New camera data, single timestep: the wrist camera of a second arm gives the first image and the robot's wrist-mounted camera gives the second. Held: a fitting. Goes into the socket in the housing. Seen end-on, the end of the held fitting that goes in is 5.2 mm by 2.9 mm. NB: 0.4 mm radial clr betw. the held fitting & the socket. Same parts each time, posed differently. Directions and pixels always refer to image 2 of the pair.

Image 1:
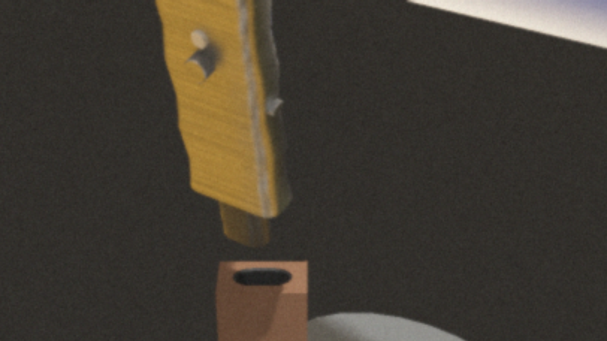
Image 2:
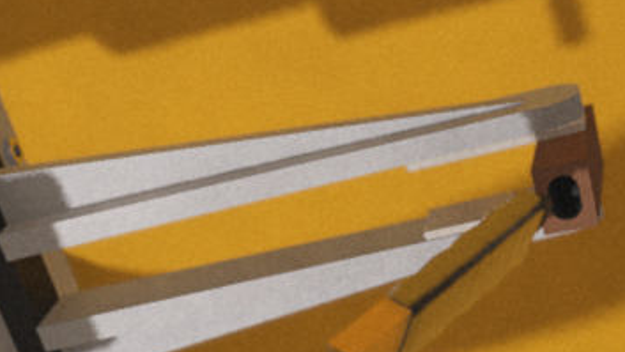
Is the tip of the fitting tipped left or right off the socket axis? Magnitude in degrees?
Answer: right, 21°
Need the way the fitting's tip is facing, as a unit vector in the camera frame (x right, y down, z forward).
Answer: [0.58, -0.47, 0.66]

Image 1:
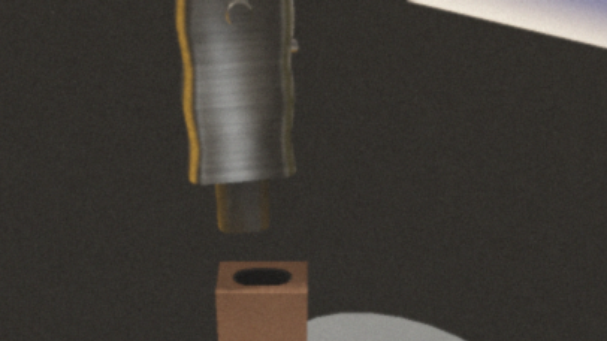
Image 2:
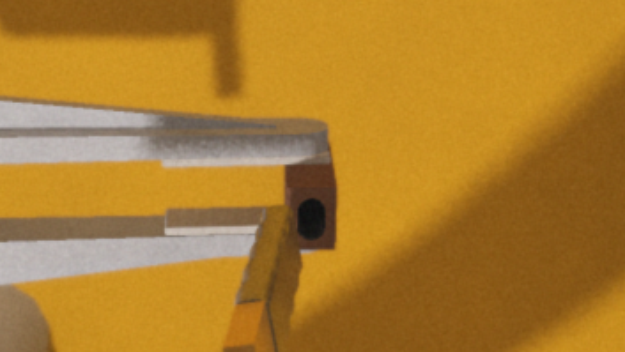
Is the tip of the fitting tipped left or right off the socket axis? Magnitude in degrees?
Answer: right, 5°
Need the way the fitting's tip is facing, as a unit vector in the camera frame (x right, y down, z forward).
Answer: [0.10, -0.47, 0.88]

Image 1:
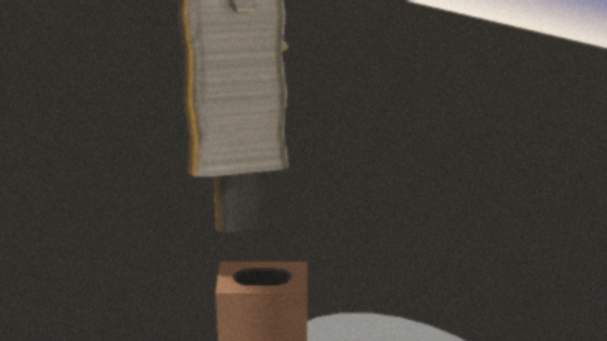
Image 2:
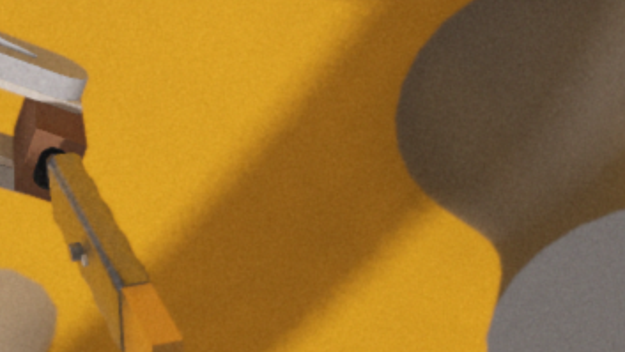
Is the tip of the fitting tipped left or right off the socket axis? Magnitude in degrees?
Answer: left, 11°
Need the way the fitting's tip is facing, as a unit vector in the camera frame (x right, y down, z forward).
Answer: [-0.36, -0.58, 0.73]
